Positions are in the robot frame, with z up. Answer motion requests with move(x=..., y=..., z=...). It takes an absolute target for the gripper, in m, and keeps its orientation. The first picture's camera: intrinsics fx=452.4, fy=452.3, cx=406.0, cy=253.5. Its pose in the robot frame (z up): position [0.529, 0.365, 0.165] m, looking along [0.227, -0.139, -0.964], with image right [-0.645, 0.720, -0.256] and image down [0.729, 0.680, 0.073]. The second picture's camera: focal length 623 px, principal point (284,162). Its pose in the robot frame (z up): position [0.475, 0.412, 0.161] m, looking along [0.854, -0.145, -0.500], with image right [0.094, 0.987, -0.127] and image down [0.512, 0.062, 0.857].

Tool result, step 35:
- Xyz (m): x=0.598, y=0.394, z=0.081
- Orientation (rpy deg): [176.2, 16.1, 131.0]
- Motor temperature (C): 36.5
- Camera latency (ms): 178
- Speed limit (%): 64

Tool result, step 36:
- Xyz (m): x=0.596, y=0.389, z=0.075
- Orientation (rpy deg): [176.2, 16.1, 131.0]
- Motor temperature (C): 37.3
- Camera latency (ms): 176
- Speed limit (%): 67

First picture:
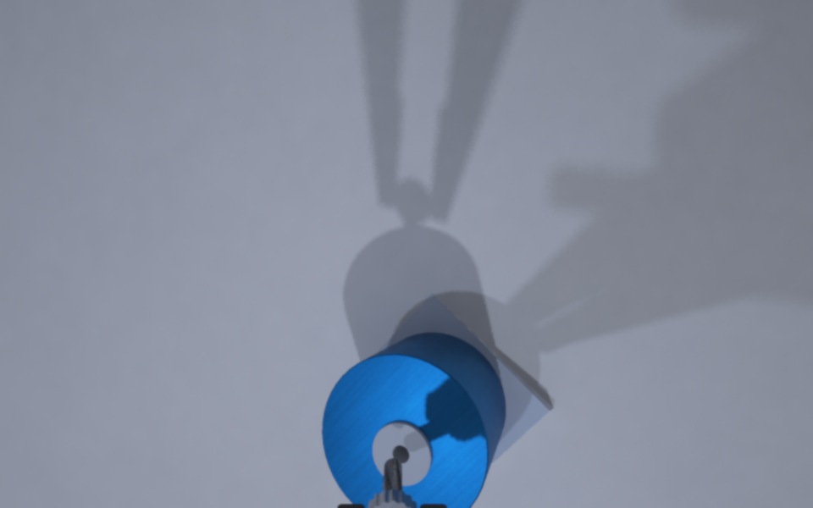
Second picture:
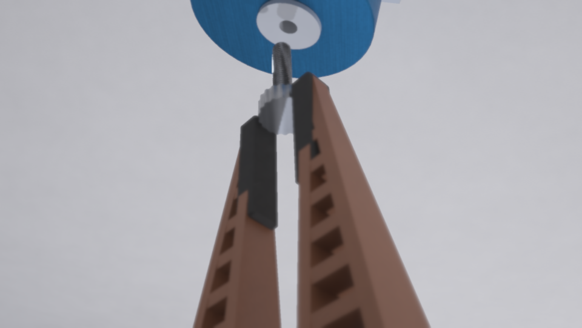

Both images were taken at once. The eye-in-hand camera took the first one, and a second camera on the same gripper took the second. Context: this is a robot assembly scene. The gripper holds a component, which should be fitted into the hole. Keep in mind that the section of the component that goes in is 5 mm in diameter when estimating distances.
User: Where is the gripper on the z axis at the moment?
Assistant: 0.075
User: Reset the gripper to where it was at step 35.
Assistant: move(x=0.598, y=0.394, z=0.081)
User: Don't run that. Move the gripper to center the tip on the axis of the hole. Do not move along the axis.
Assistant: move(x=0.597, y=0.389, z=0.075)
